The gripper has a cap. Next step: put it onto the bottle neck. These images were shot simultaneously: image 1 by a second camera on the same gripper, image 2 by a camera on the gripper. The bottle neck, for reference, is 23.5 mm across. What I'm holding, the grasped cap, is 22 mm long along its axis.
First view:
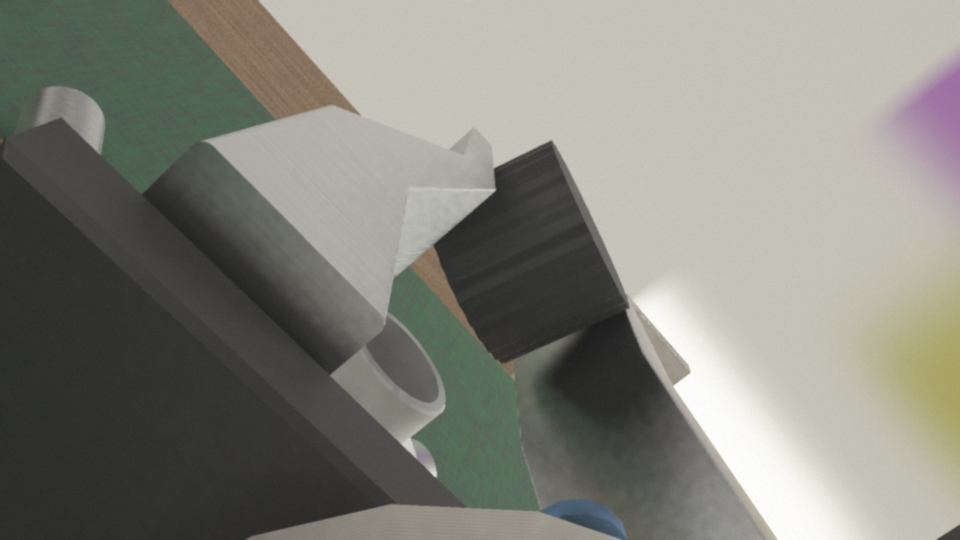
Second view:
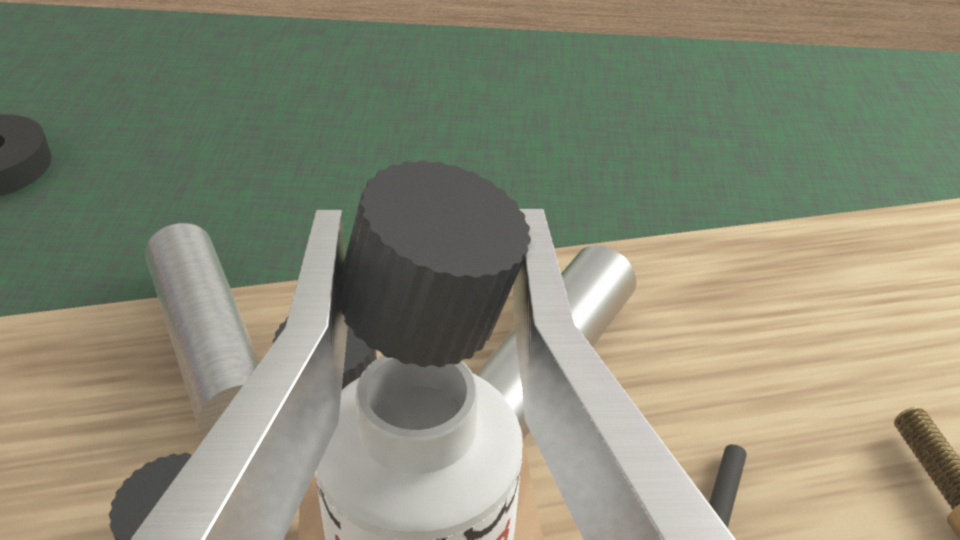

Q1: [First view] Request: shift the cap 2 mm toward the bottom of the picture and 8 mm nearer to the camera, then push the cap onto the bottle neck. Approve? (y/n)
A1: No. Swing the cap's tail end 15° toward the top of the picture and 3° nearer to the camera, pivoting on its leading end. Then make that move, and guide it straight on.

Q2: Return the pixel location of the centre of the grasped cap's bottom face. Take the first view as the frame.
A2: [468, 280]

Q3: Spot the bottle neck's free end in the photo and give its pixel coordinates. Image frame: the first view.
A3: [398, 354]

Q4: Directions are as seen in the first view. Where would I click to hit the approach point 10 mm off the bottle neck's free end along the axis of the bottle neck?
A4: [443, 316]

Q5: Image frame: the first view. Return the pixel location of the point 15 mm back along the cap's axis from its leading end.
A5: [549, 243]

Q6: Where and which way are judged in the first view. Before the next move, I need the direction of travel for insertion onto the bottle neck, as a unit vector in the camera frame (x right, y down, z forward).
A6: [-0.74, 0.62, 0.23]

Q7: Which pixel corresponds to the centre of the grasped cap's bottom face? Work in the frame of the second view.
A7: [416, 305]

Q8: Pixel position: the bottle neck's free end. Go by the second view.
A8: [416, 389]

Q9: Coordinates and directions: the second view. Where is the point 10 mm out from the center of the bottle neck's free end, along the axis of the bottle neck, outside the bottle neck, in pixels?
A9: [416, 354]

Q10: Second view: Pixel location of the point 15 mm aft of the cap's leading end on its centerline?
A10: [436, 247]

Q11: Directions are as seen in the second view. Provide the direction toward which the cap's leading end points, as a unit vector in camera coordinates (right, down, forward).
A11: [-0.28, 0.72, 0.64]

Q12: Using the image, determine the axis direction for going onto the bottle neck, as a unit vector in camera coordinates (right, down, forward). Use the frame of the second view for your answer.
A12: [-0.03, 0.75, 0.66]

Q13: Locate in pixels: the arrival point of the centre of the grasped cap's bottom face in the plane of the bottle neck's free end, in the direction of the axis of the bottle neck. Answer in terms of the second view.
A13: [417, 359]

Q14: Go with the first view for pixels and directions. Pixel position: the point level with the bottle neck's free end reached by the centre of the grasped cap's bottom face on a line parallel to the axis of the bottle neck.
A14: [403, 335]

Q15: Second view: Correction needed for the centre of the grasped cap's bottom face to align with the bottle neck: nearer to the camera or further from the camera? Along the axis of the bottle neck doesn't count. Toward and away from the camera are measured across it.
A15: Nearer

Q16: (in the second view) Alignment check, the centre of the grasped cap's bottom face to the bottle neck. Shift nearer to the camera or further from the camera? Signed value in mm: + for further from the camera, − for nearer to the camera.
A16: -8
